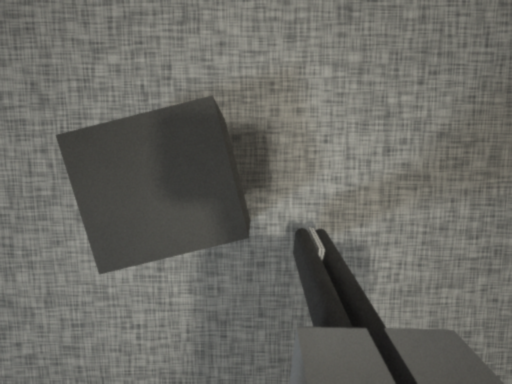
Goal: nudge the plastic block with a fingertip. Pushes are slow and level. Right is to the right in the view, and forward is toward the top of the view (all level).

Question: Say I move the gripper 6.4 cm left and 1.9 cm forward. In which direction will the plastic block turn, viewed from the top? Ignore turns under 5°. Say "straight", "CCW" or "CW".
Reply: CW
